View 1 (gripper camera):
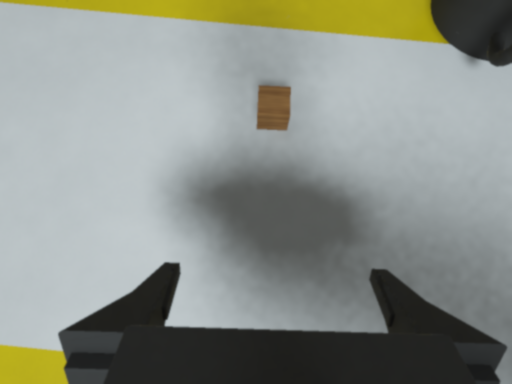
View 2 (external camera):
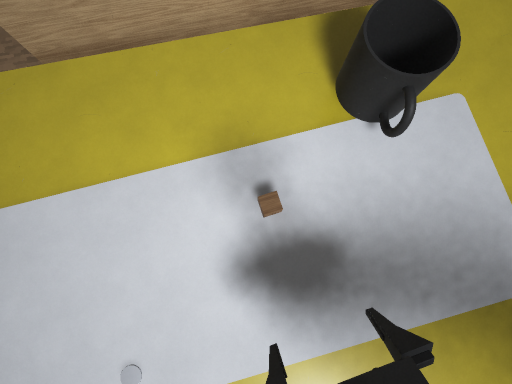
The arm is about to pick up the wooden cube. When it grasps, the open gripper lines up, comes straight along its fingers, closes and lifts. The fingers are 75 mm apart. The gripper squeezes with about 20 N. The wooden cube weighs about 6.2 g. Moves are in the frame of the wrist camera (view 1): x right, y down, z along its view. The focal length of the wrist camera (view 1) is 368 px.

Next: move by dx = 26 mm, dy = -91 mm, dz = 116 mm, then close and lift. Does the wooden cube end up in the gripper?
Yes.

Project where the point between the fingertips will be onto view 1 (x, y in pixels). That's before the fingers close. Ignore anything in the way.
[303, 108]

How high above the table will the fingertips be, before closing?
6 mm

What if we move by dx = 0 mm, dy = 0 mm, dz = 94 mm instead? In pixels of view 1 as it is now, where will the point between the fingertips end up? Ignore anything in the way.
[267, 239]

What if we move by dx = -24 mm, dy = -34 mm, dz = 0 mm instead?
[213, 183]

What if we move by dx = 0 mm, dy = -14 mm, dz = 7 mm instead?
[274, 233]

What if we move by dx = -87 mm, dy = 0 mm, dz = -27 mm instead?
[10, 288]

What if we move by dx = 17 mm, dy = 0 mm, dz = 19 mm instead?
[310, 261]

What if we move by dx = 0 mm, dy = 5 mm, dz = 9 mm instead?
[275, 279]

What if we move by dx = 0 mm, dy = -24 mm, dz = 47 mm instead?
[270, 205]
